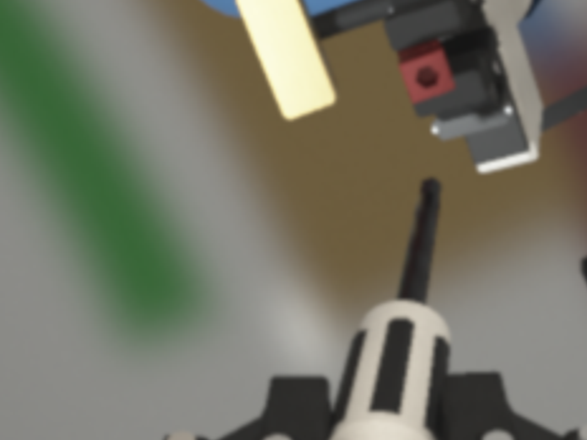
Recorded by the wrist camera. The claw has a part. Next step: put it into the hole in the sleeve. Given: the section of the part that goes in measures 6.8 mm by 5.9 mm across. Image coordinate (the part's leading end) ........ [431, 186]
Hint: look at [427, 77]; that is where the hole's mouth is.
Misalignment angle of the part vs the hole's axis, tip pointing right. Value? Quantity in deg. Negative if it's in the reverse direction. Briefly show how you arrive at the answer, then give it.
Tip at [431, 186]
50 mm back along its center line: [414, 279]
If it were straight, that would be at [443, 267]
The difference has a component of 30.0 px left
At about 4.32 px/mm, that's 30.0 / 4.32 = 6.9 mm
Its back end leans asin(6.9 / 50) = 8° that way, so its tip points right
Answer: +8
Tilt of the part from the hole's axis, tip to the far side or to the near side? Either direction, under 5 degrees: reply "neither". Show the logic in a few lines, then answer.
Tip at [431, 186]
50 mm back along its center line: [414, 279]
If it were straight, that would be at [443, 267]
The difference has a component of 8.3 px to the far side
At about 3.75 px/mm, that's 8.3 / 3.75 = 2.2 mm
Its back end leans asin(2.2 / 50) = 3° that way, so its tip points to the near side
Answer: neither
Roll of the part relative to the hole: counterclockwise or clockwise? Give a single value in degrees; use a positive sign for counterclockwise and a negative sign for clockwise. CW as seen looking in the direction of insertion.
+1
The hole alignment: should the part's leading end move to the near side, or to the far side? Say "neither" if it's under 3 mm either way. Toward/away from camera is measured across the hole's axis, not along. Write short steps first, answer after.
Tip at [431, 186], hole at [427, 77]
Gap along the axis ≈ 4.1 mm
Pushed straight in, it lands at [430, 181]
Its miss has a component of 103.2 px to the far side
Scale that way ≈ 3.28 px/mm
Offset = 103.2 / 3.28 = 31.5 mm
Answer: Near side
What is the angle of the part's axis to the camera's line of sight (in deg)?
26 degrees
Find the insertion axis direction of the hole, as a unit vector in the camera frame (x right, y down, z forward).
[-0.02, -0.26, 0.96]
